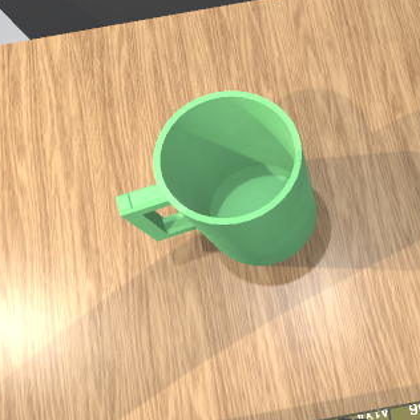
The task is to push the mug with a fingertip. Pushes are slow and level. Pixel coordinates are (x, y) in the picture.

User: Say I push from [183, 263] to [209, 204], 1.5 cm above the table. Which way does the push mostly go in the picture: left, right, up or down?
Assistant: up

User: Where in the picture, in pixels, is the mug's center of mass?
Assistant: [240, 195]

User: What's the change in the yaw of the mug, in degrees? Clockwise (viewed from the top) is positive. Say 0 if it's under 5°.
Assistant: 26
